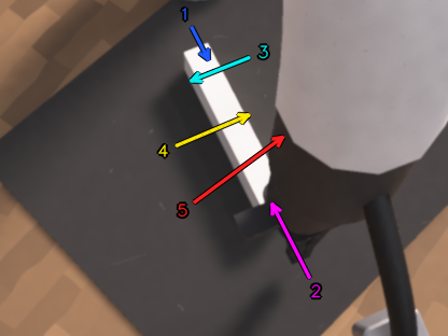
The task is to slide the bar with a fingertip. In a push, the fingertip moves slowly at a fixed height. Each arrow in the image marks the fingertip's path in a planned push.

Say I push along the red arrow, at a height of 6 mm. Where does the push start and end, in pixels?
From [194, 202] to [282, 137]

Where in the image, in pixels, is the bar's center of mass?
[234, 133]

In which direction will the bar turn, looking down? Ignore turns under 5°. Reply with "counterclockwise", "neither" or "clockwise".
counterclockwise
